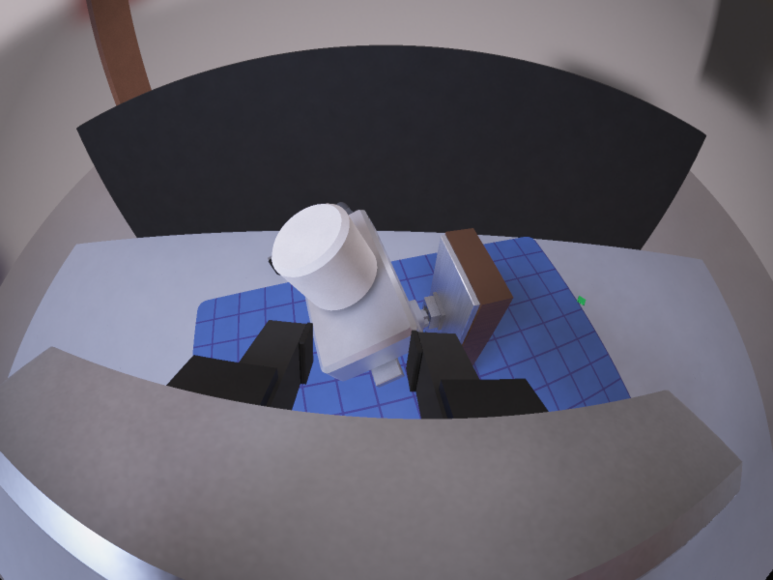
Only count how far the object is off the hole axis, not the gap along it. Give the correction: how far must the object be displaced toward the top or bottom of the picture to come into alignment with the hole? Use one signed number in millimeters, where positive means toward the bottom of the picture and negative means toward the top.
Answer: -3.4 mm
